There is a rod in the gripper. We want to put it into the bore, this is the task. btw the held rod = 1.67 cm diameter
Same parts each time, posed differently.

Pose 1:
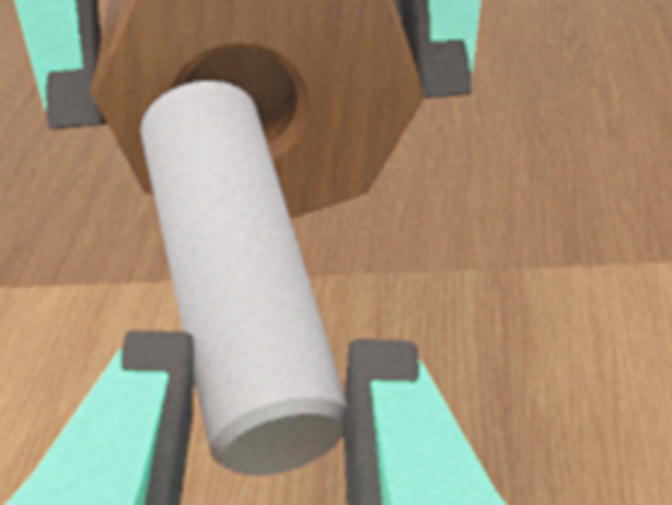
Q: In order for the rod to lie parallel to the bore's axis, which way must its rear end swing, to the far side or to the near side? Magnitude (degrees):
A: 16 deg to the near side
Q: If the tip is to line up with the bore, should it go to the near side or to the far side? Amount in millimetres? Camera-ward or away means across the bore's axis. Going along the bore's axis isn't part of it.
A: 0 mm
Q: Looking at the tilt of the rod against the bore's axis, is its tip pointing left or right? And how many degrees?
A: 11 deg left
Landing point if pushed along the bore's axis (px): (198, 109)

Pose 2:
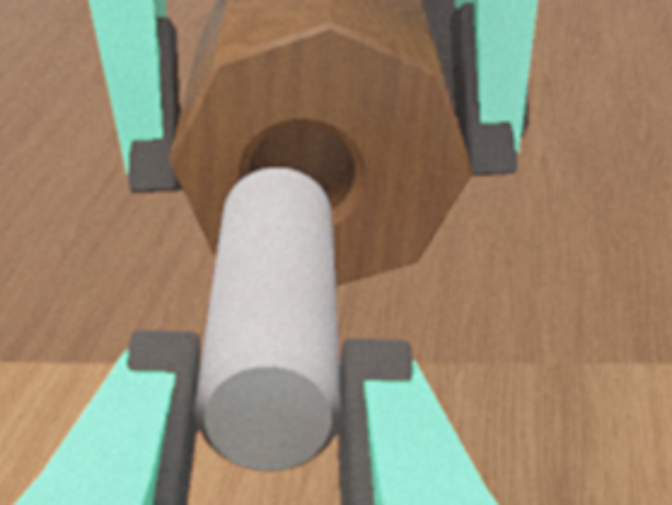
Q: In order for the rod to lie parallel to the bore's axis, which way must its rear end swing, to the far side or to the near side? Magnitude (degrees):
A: 4 deg to the far side
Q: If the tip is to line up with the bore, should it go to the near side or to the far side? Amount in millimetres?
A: 3 mm to the near side
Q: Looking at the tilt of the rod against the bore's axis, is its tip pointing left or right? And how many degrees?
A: 0 deg
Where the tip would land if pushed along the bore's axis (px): (278, 192)

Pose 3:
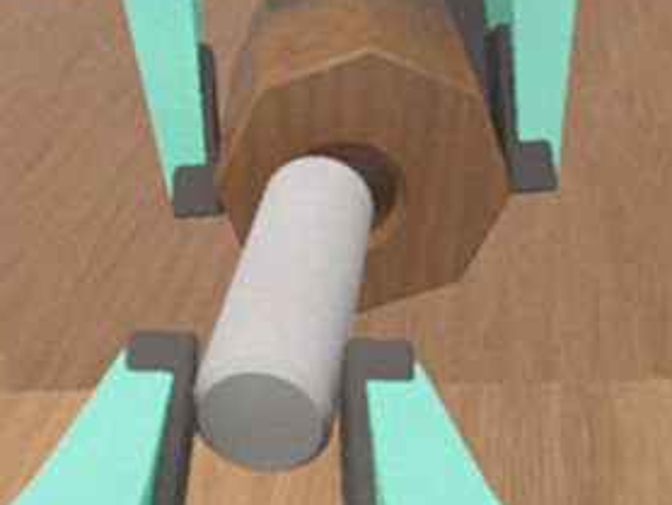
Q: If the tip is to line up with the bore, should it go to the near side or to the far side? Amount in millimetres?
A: 3 mm to the far side
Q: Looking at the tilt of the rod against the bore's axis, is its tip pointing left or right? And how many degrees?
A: 8 deg right
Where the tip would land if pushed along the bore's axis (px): (318, 180)

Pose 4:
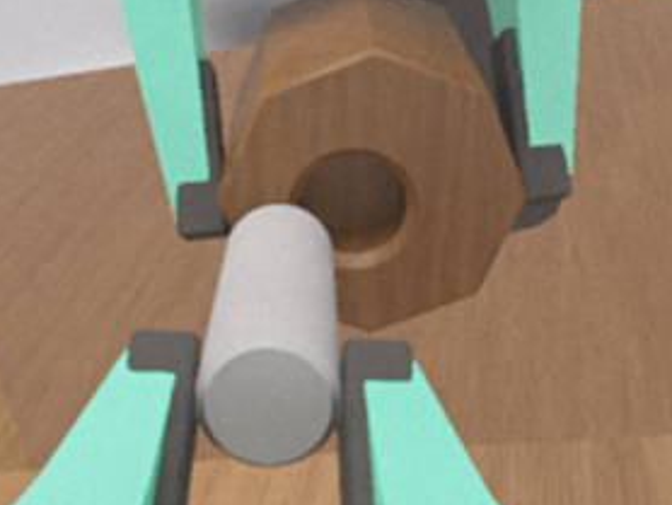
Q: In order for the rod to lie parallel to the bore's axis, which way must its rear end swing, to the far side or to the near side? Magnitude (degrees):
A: 7 deg to the far side
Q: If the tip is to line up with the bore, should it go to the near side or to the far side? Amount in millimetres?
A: 6 mm to the near side
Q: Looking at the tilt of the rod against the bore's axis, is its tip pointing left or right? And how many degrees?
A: 0 deg
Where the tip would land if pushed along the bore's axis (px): (280, 248)

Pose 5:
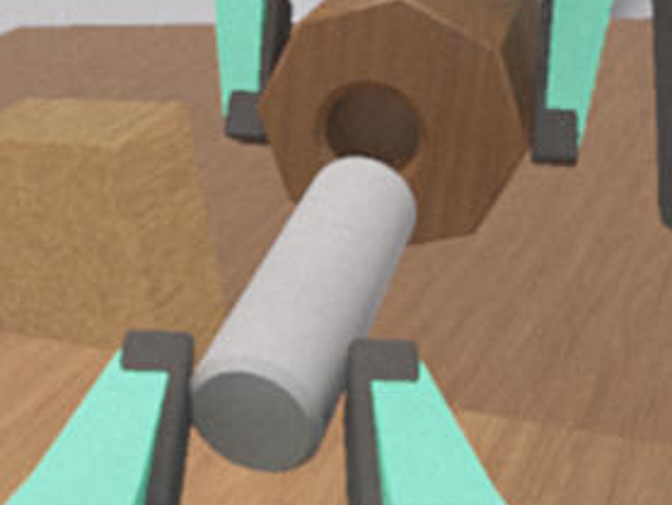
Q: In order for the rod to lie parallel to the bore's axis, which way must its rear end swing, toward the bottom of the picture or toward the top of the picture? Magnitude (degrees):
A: 4 deg up
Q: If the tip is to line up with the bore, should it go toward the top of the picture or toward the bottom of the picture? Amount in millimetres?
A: 0 mm
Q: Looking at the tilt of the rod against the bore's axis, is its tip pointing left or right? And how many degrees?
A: 0 deg
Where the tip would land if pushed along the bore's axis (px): (400, 141)
